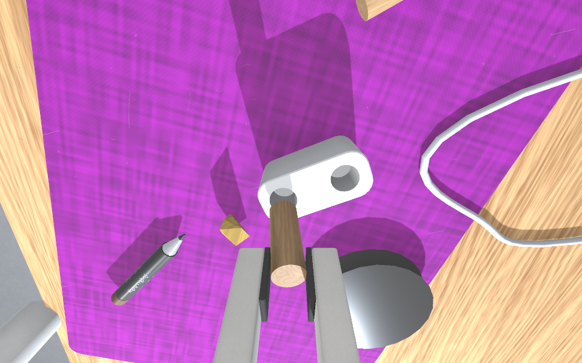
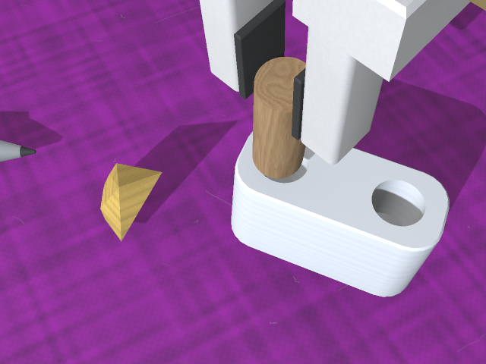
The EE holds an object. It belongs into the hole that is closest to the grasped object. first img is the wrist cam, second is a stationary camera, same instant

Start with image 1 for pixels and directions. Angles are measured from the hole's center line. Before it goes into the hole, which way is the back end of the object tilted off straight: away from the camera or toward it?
The back end is tilted 10° away from the camera.

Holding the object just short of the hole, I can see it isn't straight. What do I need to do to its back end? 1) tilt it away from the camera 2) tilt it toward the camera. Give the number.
2

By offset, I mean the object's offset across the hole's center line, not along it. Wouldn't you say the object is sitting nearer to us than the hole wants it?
No

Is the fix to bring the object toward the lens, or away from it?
Toward the lens, 3.6 mm.

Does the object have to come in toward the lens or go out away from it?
in

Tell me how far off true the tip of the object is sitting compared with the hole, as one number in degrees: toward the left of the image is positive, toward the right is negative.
6°

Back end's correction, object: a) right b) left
b
